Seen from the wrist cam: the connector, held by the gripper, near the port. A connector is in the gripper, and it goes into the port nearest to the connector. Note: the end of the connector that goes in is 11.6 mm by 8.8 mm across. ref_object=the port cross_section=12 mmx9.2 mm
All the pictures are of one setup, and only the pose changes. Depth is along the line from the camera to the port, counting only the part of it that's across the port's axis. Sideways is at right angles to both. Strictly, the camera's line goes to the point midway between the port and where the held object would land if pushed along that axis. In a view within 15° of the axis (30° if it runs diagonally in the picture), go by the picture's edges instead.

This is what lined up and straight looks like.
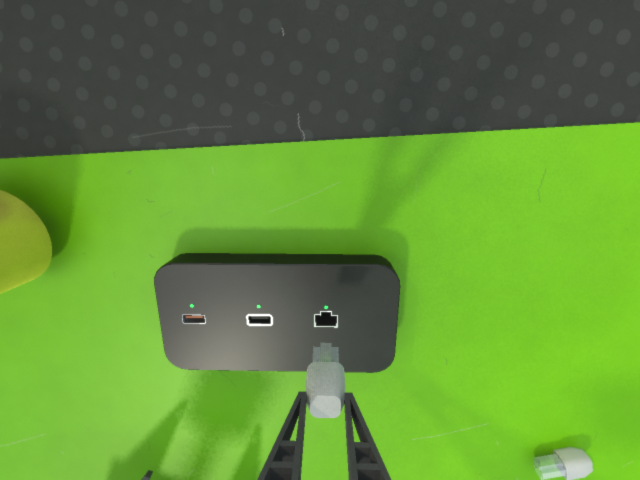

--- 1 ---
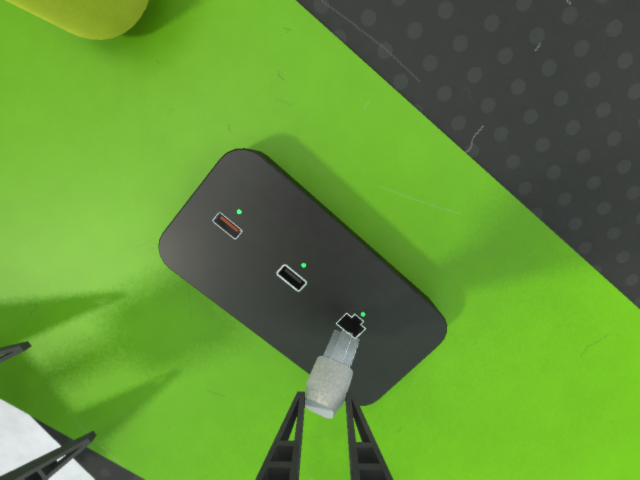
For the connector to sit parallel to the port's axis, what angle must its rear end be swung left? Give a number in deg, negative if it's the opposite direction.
-25
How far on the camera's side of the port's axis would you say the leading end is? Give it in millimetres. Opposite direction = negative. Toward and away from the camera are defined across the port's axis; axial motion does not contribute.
+0.8
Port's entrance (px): [350, 326]
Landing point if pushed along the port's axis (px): [344, 325]

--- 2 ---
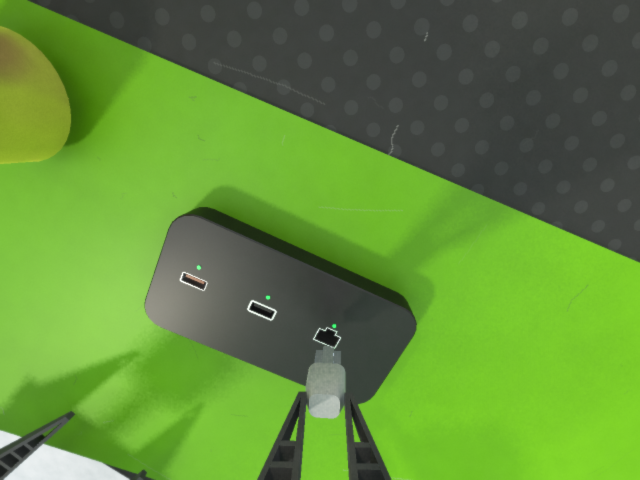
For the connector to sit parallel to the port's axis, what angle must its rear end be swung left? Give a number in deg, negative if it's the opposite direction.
-2
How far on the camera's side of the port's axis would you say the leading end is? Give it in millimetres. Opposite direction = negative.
+2.3
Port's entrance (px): [327, 338]
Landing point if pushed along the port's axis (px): [329, 334]

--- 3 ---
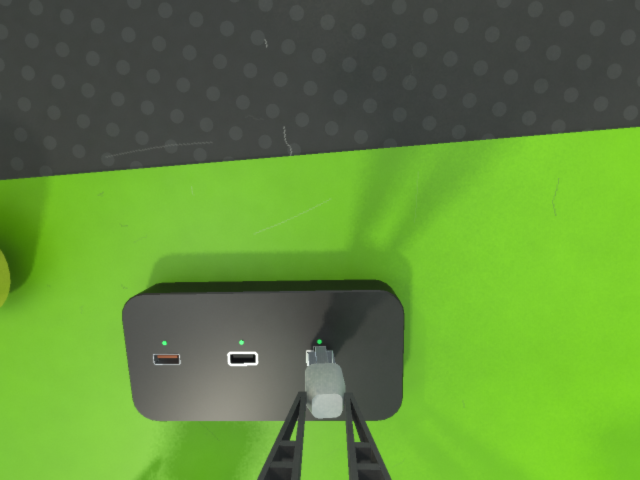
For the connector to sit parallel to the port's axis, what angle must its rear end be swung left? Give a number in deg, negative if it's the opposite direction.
+6
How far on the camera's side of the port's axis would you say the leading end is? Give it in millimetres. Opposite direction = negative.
+1.6
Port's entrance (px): [319, 358]
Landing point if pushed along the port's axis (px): [320, 355]

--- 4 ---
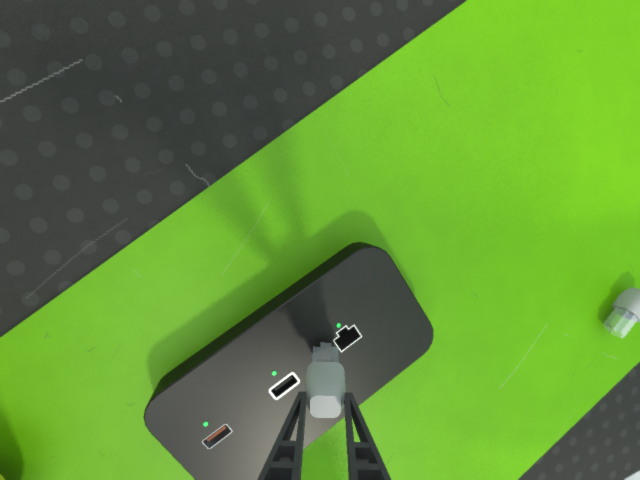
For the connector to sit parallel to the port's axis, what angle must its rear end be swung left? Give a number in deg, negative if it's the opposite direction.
-17
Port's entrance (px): [347, 338]
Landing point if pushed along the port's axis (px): [323, 349]
